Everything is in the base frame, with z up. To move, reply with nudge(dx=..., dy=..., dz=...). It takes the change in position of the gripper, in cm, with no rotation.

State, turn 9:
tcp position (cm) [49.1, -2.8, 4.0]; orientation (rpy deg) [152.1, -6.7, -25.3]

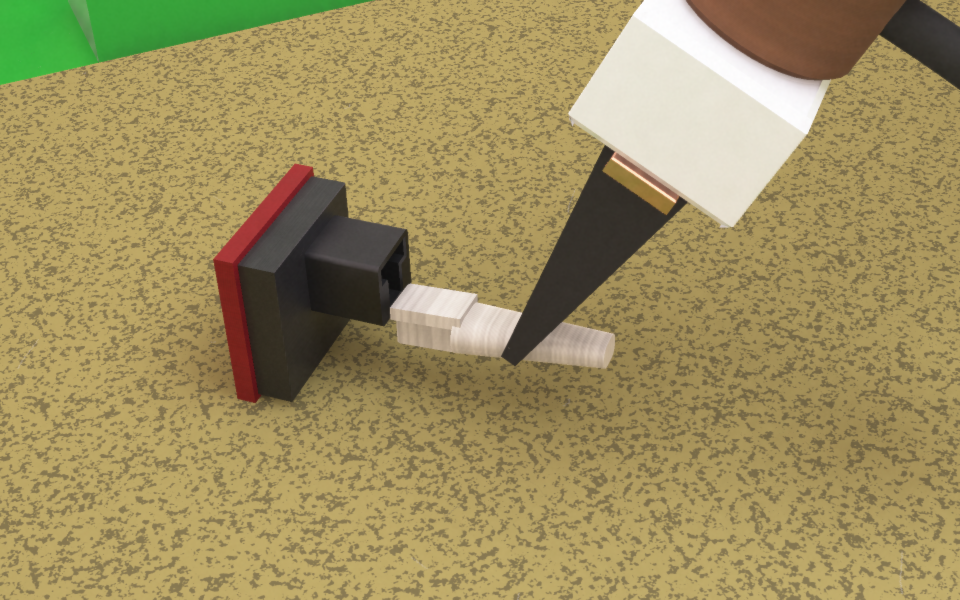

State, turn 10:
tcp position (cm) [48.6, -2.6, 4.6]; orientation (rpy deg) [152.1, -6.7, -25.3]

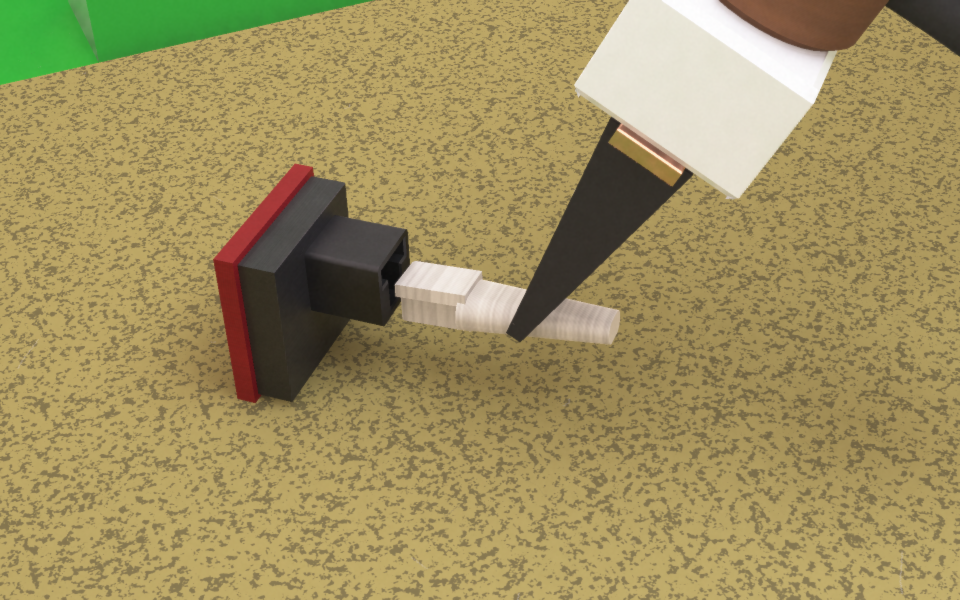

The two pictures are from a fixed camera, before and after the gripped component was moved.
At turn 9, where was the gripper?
[49.1, -2.8, 4.0]
